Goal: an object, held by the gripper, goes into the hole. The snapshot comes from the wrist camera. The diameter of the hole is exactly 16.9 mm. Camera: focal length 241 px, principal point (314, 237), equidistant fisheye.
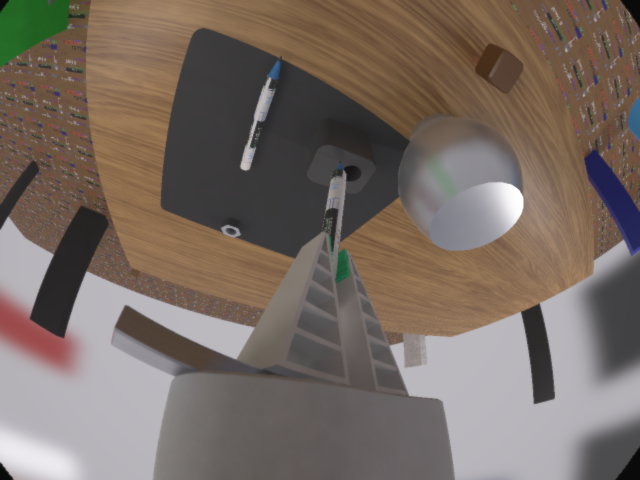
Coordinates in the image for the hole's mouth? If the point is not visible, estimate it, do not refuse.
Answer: (351, 173)
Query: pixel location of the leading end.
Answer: (341, 161)
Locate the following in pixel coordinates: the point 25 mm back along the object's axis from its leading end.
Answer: (338, 179)
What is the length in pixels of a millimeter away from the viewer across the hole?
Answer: 0.9
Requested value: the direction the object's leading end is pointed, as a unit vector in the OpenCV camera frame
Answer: [0.15, -0.74, 0.65]
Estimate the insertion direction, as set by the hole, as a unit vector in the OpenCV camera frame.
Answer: [0.05, -0.82, 0.57]
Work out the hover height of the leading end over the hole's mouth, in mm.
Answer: 0.2
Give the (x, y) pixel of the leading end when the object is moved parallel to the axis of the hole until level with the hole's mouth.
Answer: (341, 161)
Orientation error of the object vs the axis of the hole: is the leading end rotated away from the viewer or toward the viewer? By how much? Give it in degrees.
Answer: 7.0° away
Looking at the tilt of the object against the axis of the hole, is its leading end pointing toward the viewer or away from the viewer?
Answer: Away
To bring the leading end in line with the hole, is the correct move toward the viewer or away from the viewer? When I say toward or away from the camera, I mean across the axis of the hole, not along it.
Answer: Away
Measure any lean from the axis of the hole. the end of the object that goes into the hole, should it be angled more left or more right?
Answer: left
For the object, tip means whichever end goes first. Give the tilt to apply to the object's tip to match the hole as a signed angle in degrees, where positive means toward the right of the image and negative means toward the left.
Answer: -4.8°
